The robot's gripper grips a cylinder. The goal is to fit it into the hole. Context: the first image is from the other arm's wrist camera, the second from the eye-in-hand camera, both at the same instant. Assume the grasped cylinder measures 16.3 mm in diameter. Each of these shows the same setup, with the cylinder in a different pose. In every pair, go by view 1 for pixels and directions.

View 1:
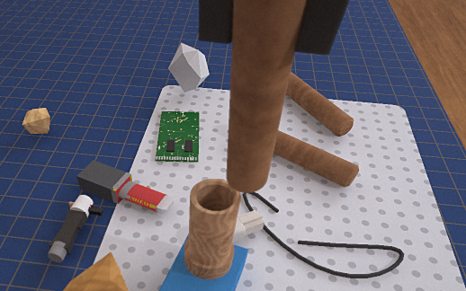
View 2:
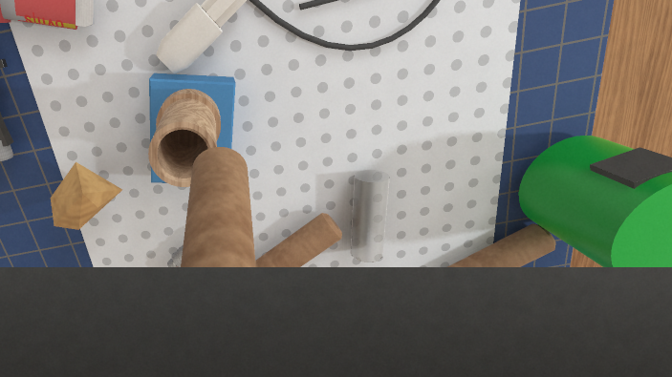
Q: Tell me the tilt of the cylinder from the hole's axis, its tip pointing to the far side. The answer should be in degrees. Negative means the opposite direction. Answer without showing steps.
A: 11
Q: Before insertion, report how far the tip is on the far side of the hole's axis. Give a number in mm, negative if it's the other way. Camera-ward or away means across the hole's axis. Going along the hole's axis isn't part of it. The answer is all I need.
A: -1.5
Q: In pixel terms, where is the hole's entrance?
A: (215, 195)

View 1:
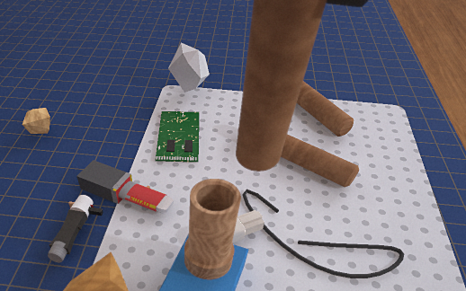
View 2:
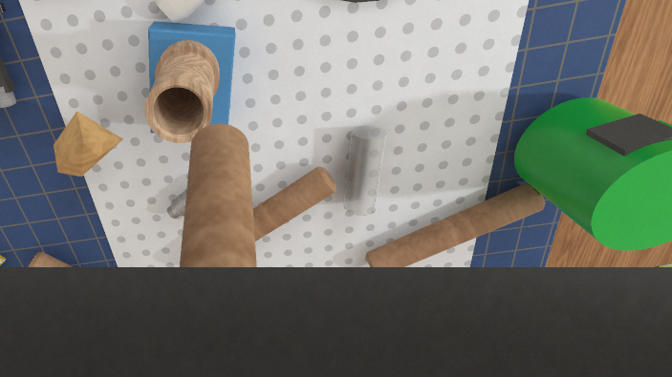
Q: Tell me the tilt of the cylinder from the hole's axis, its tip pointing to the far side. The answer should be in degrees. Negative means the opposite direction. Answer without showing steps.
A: 12
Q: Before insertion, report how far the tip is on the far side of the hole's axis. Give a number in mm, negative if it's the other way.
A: -1.7
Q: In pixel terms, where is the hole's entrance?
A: (215, 195)

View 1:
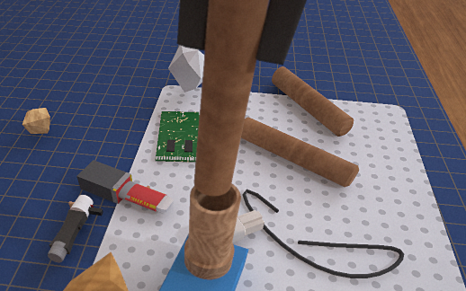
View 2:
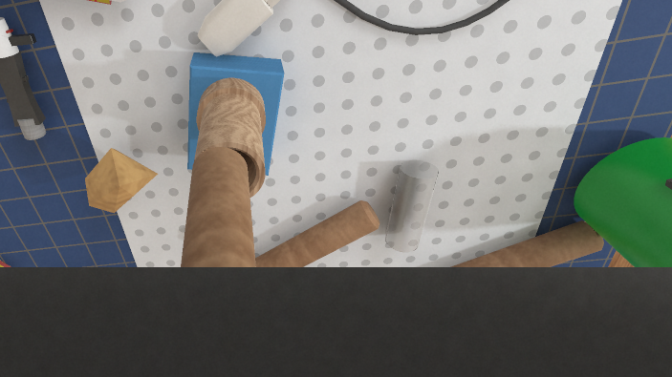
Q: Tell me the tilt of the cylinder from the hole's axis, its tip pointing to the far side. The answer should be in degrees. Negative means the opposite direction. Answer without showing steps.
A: 0
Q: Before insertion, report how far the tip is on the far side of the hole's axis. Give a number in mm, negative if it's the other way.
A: 3.9
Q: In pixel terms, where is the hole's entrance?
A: (215, 195)

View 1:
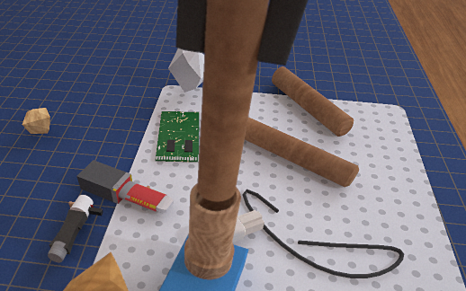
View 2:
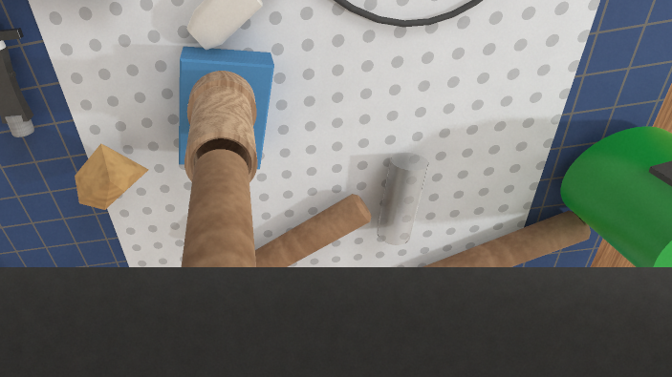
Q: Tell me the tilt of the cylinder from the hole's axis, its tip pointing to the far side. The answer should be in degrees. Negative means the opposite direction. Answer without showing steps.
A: 0
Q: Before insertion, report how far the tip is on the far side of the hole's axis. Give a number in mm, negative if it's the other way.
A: -0.3
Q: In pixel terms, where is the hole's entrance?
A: (215, 195)
